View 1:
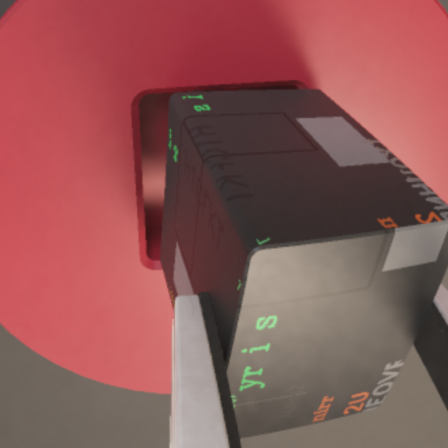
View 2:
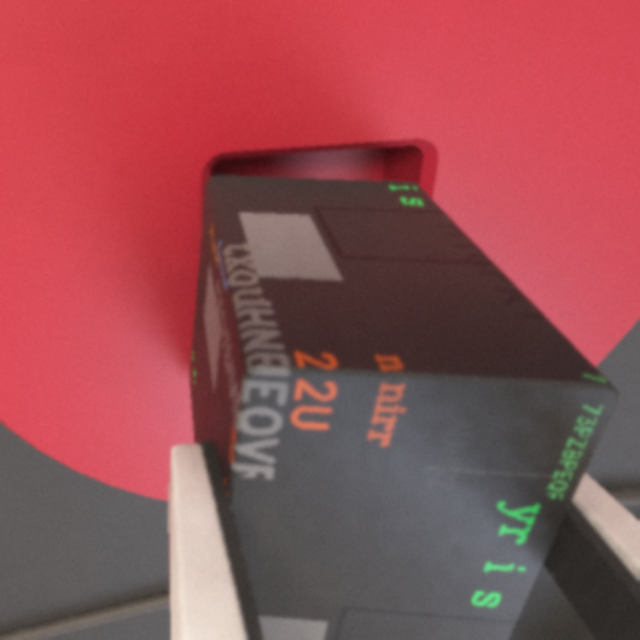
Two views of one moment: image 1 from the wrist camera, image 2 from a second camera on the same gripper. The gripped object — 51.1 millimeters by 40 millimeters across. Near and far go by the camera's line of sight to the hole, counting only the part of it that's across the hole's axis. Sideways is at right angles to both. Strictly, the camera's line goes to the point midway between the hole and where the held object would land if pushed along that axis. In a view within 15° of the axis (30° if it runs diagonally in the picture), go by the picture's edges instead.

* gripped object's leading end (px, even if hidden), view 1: (239, 181)
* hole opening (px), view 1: (221, 184)
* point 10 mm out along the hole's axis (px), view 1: (228, 205)
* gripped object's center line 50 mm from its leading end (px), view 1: (315, 316)
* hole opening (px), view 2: (310, 274)
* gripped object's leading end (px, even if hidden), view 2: (294, 292)
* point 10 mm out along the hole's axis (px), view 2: (326, 299)
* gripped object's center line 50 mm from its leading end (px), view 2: (365, 483)
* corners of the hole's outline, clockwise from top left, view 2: (211, 162), (430, 147), (395, 370), (210, 381)
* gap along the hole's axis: 3 mm
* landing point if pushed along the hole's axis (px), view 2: (289, 284)
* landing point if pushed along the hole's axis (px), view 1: (237, 175)

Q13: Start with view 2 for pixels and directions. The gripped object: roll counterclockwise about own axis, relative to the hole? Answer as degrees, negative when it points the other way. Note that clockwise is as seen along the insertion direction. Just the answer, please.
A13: -4

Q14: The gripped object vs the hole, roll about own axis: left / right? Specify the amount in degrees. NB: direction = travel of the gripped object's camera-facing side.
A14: right, 4°

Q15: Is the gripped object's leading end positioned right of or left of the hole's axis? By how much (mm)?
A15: left, 5 mm

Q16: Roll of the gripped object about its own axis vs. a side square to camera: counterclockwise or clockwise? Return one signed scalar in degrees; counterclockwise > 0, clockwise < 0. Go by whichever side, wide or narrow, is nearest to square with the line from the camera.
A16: -25

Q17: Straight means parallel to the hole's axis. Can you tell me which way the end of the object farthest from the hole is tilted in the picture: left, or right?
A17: Left

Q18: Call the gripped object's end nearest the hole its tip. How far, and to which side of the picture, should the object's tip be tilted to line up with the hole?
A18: 5° to the left
